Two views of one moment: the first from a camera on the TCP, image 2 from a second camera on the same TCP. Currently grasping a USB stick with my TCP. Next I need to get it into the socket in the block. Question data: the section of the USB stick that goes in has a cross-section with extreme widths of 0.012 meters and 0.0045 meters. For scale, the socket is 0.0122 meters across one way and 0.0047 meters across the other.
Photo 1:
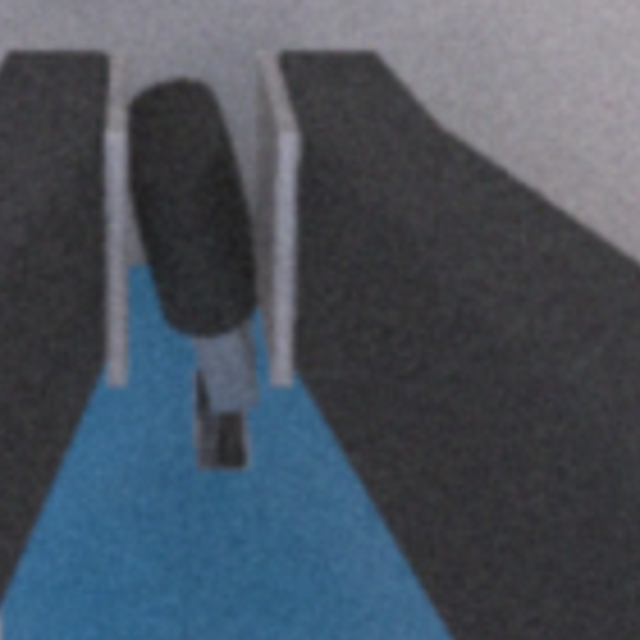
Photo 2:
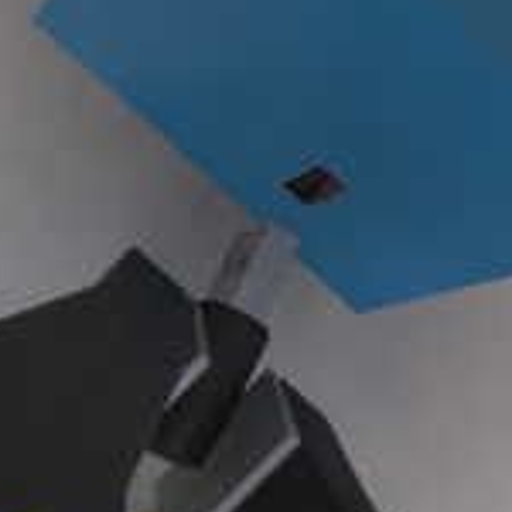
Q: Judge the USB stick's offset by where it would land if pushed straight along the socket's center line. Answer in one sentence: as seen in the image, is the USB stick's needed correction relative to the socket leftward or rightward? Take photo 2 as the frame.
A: Its needed correction is rightward.

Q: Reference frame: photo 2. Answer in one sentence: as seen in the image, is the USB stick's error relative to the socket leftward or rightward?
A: Its error is leftward.

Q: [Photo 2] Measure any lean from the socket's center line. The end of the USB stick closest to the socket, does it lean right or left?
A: It leans left.

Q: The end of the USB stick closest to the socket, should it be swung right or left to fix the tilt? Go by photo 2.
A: It should be swung right.

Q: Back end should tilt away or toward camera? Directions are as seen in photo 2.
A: toward

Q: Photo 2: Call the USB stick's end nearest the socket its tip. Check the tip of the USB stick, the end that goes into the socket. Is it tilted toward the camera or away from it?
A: Toward the camera

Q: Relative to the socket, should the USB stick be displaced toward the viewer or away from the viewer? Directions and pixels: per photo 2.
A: Away from the viewer
